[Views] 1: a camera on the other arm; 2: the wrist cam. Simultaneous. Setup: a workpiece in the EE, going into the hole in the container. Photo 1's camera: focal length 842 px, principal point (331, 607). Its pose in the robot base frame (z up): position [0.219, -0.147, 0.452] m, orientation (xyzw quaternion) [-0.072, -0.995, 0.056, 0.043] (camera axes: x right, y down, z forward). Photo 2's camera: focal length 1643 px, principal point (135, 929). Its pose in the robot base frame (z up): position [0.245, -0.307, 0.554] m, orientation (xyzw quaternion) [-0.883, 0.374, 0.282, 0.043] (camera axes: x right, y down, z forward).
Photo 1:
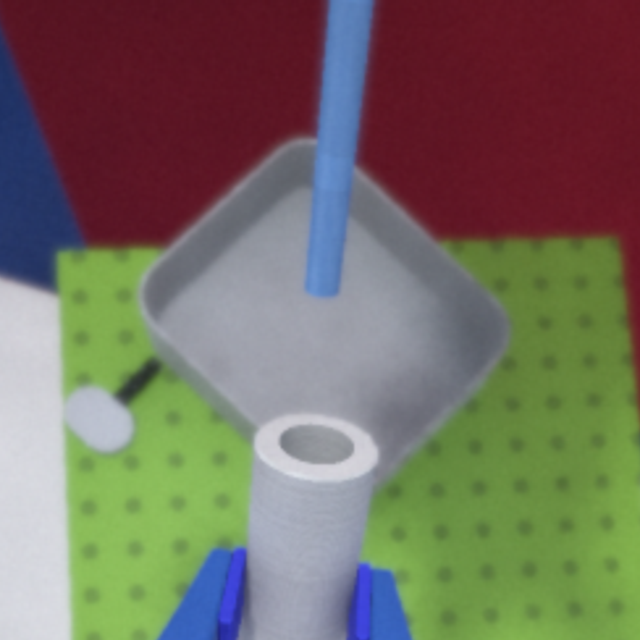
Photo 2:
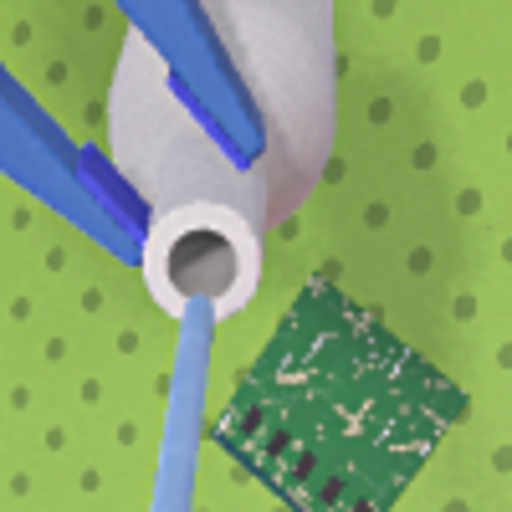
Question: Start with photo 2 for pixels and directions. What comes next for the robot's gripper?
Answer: It's lined up and straight, so push it straight in.
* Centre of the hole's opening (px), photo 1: (316, 443)
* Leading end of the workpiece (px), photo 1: (321, 290)
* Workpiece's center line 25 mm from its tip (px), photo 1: (348, 34)
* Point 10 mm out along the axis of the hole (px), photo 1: (325, 374)
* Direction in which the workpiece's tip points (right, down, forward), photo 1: [-0.11, 0.73, 0.67]
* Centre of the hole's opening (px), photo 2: (202, 265)
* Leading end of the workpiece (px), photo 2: (199, 310)
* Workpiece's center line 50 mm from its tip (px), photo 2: (174, 483)
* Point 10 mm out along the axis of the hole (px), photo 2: (198, 292)
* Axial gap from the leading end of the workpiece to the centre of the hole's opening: 20.7 mm
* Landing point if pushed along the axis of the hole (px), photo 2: (206, 253)
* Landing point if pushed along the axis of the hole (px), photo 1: (304, 445)
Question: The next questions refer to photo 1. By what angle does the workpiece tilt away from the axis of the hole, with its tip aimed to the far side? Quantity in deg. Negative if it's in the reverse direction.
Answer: +0.8
